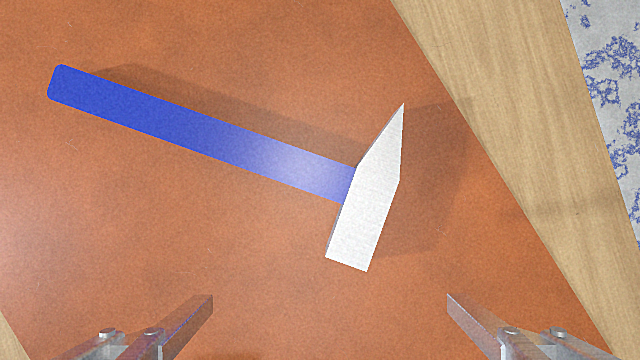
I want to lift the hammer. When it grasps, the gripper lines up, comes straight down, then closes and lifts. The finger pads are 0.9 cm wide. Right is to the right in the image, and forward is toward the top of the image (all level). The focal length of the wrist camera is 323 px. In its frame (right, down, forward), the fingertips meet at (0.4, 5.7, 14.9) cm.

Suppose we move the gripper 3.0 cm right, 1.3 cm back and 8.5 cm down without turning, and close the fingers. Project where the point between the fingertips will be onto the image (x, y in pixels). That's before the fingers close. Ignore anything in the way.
(370, 276)

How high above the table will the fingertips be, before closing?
1.3 cm

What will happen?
The fingers miss it, and close on air.

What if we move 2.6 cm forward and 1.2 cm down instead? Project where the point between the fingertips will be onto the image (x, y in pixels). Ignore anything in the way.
(328, 242)

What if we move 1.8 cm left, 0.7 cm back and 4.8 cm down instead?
(299, 285)

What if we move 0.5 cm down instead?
(328, 299)

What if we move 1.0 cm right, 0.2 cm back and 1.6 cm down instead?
(348, 295)

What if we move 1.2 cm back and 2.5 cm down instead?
(328, 307)

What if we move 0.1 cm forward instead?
(328, 301)
